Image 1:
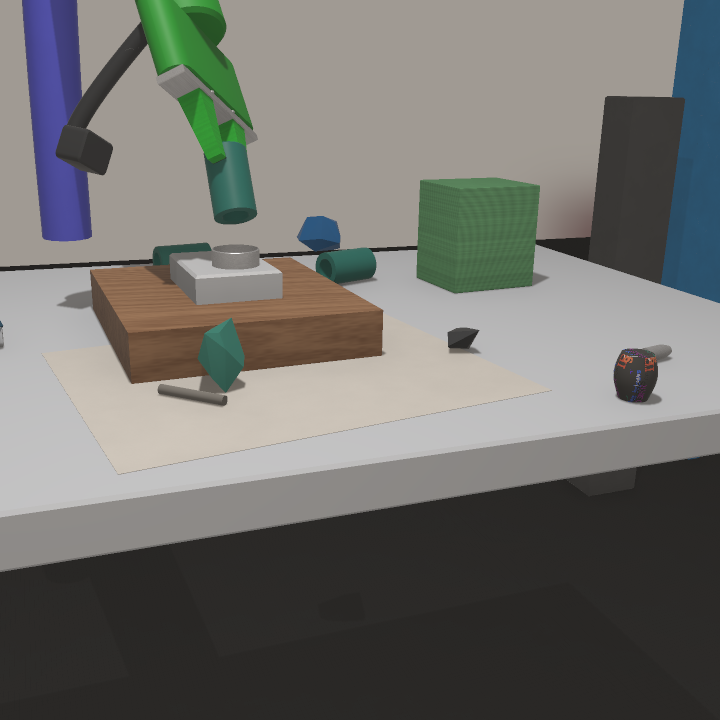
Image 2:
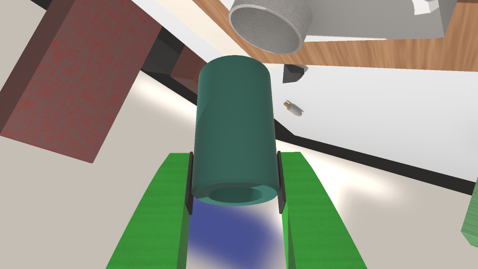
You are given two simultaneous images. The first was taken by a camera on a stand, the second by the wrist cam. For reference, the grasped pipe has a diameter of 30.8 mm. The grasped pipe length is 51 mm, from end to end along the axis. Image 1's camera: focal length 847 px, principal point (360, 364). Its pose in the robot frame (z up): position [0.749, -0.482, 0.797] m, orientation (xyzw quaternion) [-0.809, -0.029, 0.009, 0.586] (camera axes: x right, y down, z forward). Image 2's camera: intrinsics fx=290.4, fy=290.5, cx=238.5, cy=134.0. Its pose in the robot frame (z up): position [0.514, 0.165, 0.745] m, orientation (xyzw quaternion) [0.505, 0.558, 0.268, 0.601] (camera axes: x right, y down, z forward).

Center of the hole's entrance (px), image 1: (235, 248)
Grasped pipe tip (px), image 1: (235, 216)
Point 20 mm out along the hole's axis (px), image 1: (234, 220)
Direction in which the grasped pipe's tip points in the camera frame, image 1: [0.18, 0.97, -0.18]
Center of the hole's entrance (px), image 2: (264, 32)
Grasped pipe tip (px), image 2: (234, 80)
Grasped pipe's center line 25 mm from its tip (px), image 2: (235, 131)
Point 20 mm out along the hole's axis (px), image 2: (246, 73)
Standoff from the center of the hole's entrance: 24.0 mm
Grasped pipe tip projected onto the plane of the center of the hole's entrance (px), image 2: (256, 32)
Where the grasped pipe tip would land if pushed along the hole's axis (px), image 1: (236, 249)

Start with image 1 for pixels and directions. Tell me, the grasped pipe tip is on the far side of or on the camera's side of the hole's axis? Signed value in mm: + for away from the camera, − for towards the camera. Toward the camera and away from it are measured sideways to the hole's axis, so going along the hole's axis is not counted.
-4.4

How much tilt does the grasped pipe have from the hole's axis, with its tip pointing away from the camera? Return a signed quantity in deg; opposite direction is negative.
-30

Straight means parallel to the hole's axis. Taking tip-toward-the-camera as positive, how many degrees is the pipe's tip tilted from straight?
30 degrees

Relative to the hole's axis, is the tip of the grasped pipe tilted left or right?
Right

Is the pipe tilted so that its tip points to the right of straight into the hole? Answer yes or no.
yes

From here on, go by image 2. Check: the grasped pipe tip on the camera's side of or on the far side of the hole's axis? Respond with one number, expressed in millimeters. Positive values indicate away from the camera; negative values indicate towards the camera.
3.3

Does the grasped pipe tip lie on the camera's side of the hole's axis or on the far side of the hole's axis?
Far side
